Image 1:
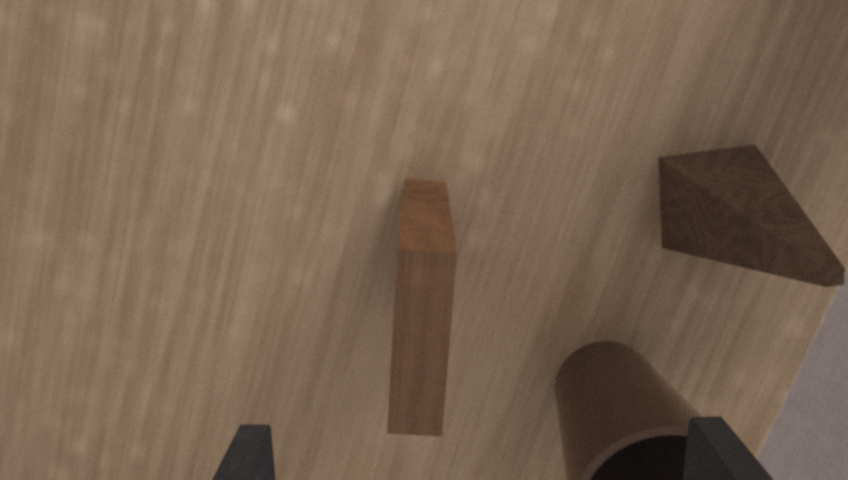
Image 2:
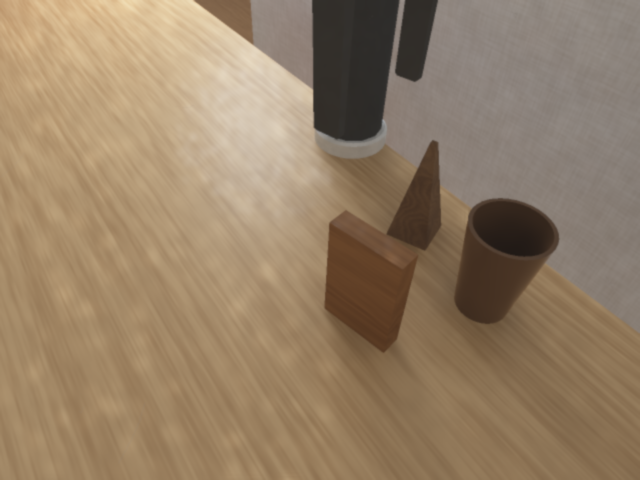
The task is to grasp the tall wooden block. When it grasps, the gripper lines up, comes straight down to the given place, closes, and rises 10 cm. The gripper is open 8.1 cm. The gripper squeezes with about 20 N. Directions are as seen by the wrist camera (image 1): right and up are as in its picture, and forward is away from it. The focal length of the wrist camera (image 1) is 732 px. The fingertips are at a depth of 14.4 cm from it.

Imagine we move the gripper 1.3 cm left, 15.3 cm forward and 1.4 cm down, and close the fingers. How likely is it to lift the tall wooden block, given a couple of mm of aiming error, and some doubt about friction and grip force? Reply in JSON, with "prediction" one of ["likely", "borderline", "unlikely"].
{"prediction": "likely"}

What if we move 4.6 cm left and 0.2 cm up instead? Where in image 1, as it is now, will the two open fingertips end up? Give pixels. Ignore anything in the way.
[38, 449] and [450, 442]

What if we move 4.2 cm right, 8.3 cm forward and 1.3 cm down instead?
[463, 419] and [725, 414]
